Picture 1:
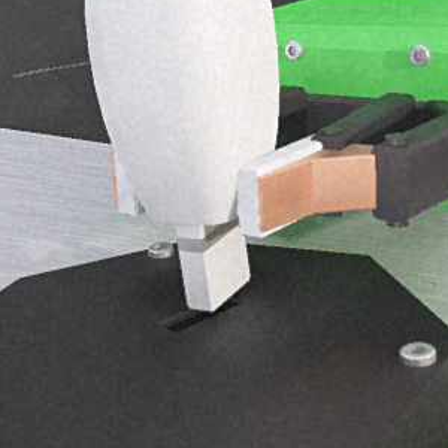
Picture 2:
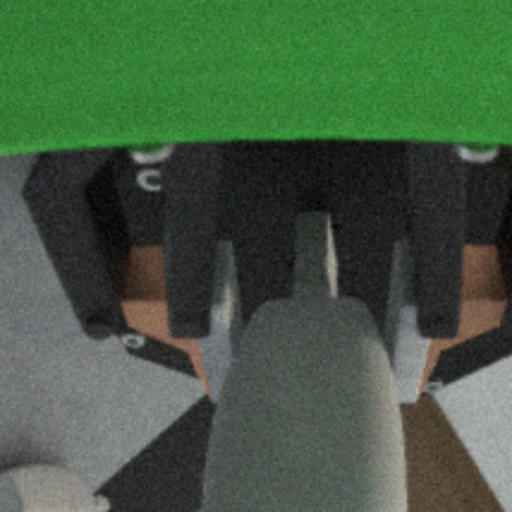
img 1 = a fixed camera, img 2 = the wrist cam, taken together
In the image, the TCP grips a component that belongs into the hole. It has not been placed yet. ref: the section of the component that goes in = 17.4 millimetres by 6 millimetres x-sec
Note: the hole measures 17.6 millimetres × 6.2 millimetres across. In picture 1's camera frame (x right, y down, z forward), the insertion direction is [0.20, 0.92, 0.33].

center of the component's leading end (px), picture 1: (219, 293)
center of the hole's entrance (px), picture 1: (200, 312)
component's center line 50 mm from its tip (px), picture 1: (187, 78)
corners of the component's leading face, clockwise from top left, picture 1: (189, 308), (226, 277), (248, 279), (212, 311)
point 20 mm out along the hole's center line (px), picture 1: (187, 229)
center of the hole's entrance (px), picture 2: (312, 248)
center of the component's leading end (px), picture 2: (317, 238)
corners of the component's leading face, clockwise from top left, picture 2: (298, 212), (327, 211), (335, 261), (309, 262)
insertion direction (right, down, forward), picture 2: [0.03, -0.89, 0.45]
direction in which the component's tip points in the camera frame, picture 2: [0.03, -0.89, 0.45]
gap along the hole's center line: 2.0 mm
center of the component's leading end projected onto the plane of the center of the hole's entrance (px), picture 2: (318, 230)
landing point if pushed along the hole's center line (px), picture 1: (221, 302)
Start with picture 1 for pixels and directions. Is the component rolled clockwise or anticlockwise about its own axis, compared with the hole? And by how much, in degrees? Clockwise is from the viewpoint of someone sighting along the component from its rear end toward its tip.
anticlockwise, 23°
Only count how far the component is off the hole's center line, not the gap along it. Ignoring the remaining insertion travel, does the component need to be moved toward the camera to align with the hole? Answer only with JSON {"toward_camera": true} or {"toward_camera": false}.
{"toward_camera": true}
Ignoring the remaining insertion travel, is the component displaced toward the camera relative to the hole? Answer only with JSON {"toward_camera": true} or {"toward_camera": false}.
{"toward_camera": false}
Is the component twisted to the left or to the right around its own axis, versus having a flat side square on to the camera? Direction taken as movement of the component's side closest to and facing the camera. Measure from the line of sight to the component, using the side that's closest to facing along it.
left
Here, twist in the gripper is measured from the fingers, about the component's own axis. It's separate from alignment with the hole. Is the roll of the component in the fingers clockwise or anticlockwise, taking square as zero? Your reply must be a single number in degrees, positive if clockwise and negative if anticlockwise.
-7
